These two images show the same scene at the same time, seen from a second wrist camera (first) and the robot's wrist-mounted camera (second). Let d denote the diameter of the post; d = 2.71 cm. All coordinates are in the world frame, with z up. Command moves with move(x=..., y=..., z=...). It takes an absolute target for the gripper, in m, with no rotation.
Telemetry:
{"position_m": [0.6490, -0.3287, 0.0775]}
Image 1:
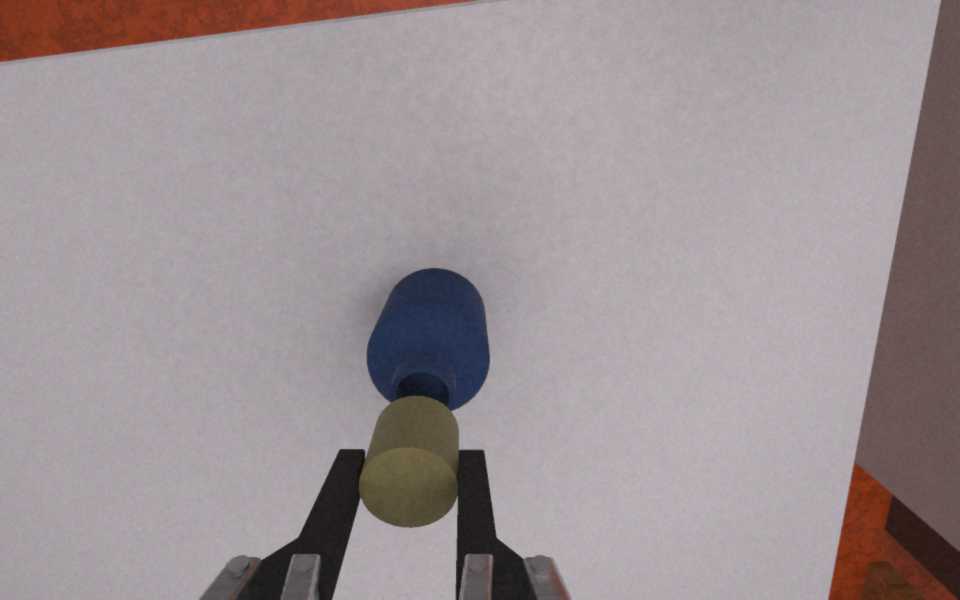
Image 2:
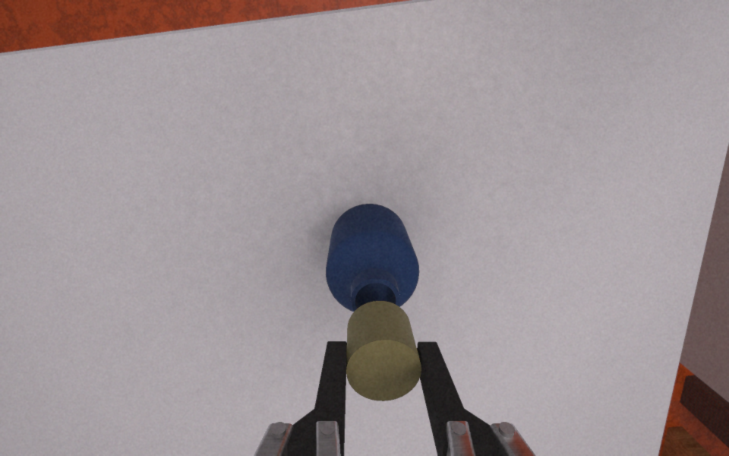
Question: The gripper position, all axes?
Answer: [0.6490, -0.3287, 0.0775]
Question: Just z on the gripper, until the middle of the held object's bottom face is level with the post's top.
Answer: move(x=0.6490, y=-0.3287, z=0.0527)
